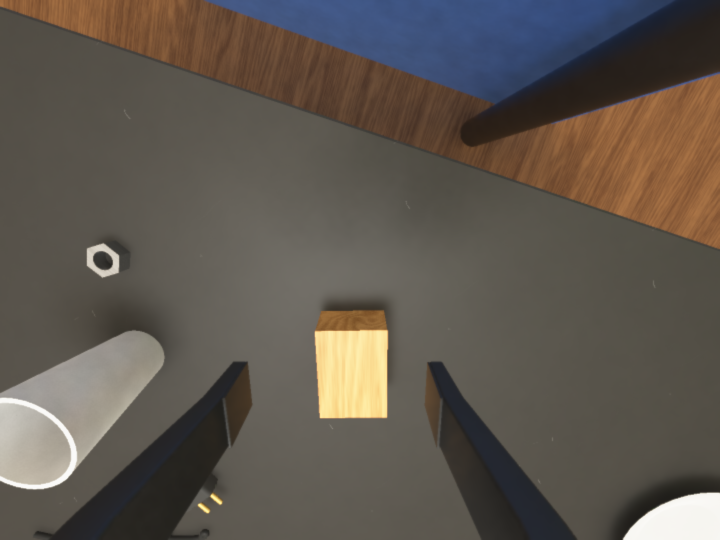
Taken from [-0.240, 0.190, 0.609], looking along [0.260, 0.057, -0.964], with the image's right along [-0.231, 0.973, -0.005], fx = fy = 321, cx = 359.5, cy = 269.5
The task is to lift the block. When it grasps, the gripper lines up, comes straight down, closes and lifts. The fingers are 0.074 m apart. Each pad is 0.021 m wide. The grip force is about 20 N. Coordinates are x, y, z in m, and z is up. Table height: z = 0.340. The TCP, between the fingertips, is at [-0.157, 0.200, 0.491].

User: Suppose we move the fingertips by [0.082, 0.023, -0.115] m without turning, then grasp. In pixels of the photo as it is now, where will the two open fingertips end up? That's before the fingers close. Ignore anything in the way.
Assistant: [309, 388] and [398, 388]

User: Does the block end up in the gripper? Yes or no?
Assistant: Yes

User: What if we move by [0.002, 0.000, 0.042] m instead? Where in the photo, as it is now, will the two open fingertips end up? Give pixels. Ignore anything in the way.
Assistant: [202, 474] and [451, 475]

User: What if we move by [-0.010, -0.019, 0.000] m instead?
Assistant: [207, 353] and [387, 353]

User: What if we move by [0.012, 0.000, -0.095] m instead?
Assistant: [292, 317] and [395, 317]

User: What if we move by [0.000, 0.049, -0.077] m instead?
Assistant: [362, 327] and [473, 327]

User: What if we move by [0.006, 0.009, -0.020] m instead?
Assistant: [280, 374] and [432, 374]

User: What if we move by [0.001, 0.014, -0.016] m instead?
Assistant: [289, 371] and [446, 372]

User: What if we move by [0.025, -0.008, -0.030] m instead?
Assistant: [248, 386] and [387, 386]

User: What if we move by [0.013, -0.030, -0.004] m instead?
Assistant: [182, 389] and [350, 389]
